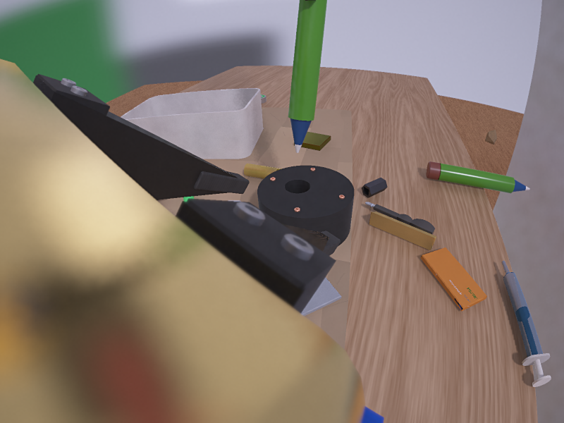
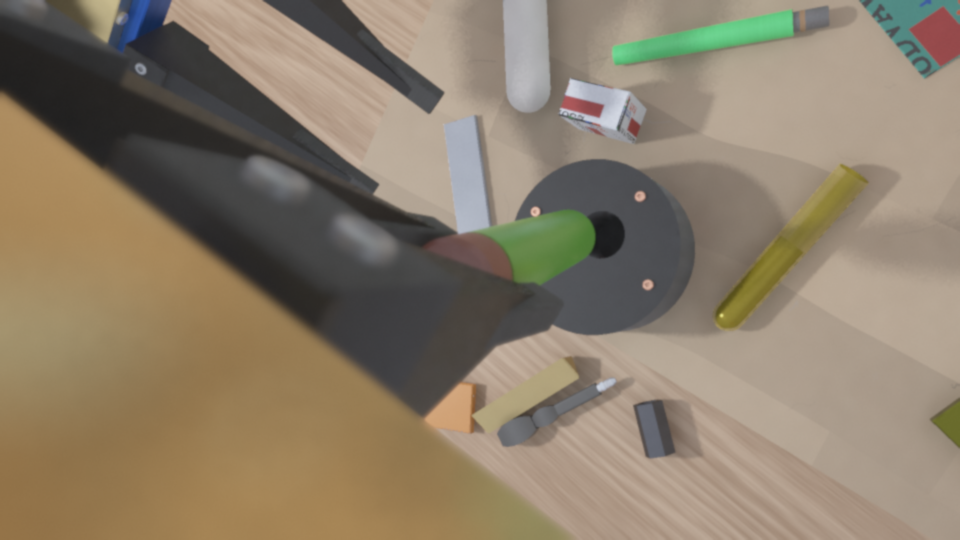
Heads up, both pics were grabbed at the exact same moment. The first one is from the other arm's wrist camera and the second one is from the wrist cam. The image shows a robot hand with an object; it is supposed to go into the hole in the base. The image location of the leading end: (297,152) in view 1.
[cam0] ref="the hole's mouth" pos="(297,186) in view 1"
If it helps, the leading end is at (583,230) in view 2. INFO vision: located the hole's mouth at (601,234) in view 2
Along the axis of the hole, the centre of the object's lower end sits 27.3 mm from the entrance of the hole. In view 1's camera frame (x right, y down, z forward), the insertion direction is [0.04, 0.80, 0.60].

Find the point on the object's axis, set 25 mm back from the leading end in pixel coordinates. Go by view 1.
(301,118)

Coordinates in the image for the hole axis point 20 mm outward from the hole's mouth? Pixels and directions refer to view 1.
(297,162)

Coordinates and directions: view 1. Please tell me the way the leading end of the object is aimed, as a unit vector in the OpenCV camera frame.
[-0.09, 0.88, 0.46]

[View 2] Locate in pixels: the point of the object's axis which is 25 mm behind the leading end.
(568,236)

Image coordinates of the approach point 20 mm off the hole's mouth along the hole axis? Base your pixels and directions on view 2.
(585,230)

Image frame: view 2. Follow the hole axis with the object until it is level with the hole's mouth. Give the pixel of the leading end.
(604,236)

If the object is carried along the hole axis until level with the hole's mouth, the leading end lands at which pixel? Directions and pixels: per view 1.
(297,185)

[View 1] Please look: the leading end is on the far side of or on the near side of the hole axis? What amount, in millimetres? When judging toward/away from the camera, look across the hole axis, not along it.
Far side, 1.7 mm

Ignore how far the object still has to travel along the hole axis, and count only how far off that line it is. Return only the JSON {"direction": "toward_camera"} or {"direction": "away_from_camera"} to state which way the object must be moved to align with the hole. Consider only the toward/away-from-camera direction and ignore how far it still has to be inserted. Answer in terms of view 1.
{"direction": "toward_camera"}

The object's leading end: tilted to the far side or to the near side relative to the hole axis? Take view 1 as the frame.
Near side

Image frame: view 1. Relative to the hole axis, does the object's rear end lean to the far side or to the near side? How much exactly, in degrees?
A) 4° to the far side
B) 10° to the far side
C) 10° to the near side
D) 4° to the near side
B

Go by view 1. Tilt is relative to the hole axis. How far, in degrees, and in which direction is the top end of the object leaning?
7° to the right

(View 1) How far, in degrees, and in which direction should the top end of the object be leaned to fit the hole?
7° to the left

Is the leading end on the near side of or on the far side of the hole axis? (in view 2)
Near side

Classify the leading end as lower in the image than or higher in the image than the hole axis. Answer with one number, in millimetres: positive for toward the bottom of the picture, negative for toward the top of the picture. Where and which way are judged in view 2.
0.4
